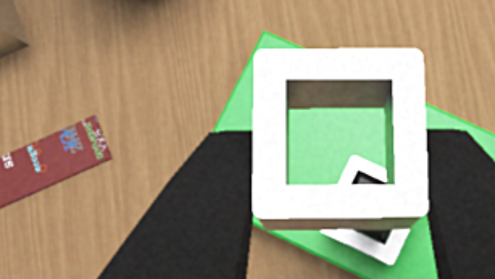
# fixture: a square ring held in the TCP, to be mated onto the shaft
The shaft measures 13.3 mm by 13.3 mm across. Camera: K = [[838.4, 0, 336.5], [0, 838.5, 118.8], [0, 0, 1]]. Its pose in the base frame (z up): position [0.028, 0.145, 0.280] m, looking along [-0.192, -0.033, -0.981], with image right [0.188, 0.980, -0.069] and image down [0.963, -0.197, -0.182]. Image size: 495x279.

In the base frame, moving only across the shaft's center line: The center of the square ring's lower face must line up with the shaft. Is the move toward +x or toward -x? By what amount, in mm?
+x, 0.9 mm

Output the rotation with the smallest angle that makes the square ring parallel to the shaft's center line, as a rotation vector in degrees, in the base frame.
[6, 2, 0]

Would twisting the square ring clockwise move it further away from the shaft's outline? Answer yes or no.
No

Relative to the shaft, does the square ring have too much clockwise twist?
No.

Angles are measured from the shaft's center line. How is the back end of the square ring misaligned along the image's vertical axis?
Tilted up

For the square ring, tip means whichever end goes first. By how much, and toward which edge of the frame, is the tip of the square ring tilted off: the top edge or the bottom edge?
3° toward the bottom edge

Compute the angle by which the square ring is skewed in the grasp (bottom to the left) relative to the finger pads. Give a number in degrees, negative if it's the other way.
1

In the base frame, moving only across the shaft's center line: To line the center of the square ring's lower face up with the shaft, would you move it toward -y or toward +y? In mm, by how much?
+y, 2.5 mm

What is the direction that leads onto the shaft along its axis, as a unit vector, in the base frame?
[0.00, 0.00, -1.00]

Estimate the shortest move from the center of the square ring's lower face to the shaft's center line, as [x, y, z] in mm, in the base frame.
[0.9, 2.5, 0.0]

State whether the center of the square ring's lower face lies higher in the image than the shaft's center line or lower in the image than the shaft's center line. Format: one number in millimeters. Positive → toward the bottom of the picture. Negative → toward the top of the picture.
-0.4

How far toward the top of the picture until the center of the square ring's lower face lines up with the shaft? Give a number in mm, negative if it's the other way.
-0.4

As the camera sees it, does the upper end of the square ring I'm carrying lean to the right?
Yes

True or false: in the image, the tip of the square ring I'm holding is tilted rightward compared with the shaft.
False
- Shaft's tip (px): (369, 201)
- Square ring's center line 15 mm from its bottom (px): (339, 136)
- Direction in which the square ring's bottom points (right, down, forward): [-0.02, 0.23, 0.97]

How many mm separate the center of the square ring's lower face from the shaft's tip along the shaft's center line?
Unclear when looking along the axis: roughly 66 to 89 mm. A side view would help.
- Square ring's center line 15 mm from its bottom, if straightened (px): (330, 141)
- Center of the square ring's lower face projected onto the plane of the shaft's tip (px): (359, 199)
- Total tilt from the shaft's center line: 6°
